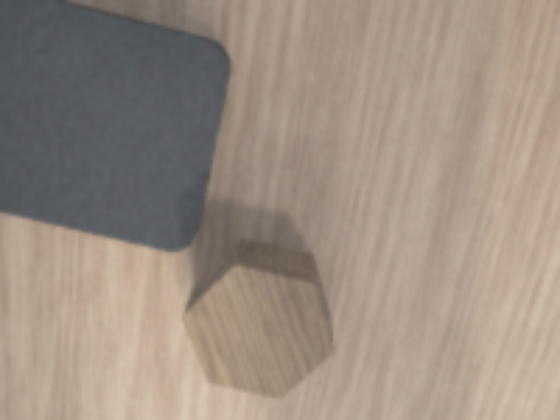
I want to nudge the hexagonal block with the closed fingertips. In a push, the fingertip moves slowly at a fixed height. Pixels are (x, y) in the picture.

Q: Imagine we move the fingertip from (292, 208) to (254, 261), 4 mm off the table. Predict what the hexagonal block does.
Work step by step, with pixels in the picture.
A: In the picture, it goes mostly down.
The center of mass is at (260, 317). Projected to the push's height, it's at (262, 307).
The push's line passes left of the center of mass.
Pushing down, left of the center of mass, turns it counterclockwise.
Answer: It slides, and turns counterclockwise by about 15° (seen from above).
